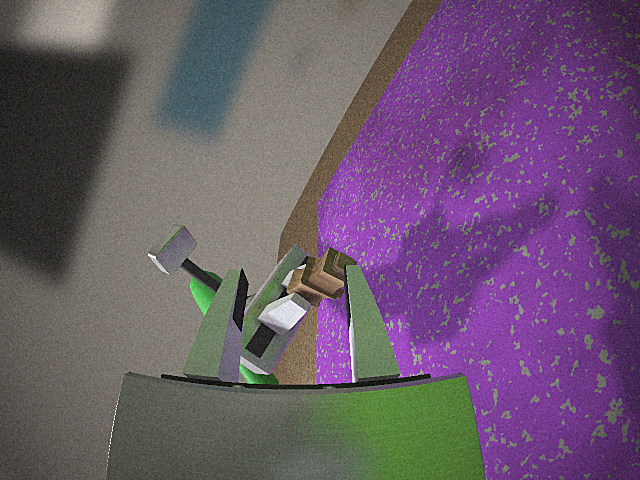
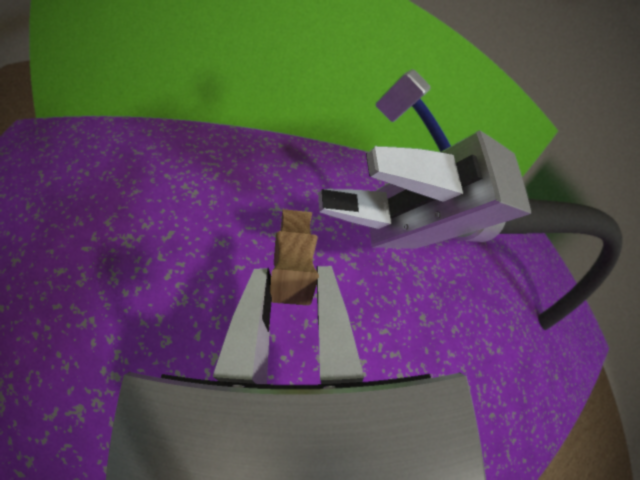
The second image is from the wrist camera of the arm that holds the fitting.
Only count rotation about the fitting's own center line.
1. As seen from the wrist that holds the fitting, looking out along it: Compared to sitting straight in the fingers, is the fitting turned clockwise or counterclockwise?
Clockwise
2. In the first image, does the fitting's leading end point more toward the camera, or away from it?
Toward
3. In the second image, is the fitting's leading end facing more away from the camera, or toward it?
Away
